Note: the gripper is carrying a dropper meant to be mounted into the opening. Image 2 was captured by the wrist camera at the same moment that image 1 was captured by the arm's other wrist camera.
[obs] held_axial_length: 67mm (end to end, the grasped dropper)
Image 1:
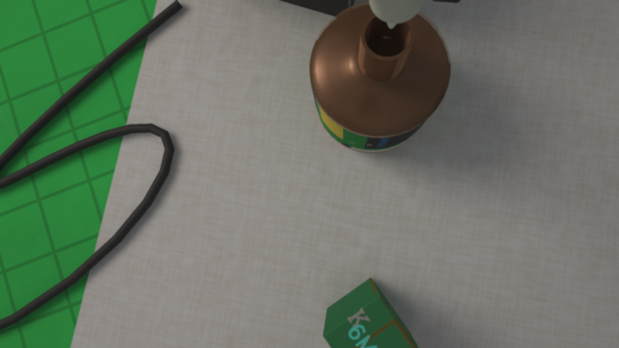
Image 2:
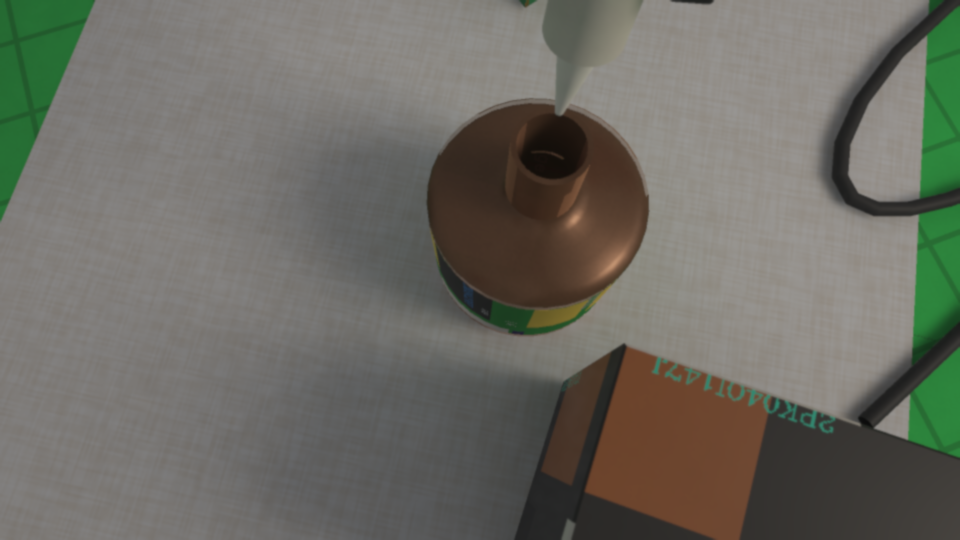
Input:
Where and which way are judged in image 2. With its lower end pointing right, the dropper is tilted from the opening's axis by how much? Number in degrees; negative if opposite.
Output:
-2
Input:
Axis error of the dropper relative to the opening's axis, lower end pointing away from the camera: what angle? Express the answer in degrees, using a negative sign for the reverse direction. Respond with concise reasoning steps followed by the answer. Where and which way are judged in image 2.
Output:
Lower end at (559, 111)
20 mm back along its center line: (580, 45)
If it were straight, that would be at (573, 56)
The difference has a component of 12.1 px away from the camera
At about 5.01 px/mm, that's 12.1 / 5.01 = 2.4 mm
Its upper end leans asin(2.4 / 20) = 7° that way, so its lower end points towards the camera
Answer: -7
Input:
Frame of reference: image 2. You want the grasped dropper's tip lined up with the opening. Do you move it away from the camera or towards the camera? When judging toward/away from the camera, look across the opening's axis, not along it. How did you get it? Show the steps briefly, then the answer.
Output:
Image 2: lower end at (559, 111), opening at (552, 145)
Image 1: lower end at (391, 25), opening at (387, 34)
Let g be the gap along the axis, d the offset away from image 2's camera, and s the offset to the right in image 2
s ≈ -0.5 mm
In image 2 it looks 7.0 mm out along the axis: 0.44 g + 0.9 d = 7.0
In image 1 it looks 3.0 mm out along the axis: 0.41 g - 0.91 d = 3.0
Solving: g = 11.8 mm, d = 2.0 mm
Answer: towards
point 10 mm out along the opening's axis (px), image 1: (390, 21)
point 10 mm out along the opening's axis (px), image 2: (558, 124)
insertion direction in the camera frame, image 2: [-0.01, 0.25, 0.97]
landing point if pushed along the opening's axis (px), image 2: (552, 137)
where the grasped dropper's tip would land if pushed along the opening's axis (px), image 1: (387, 40)
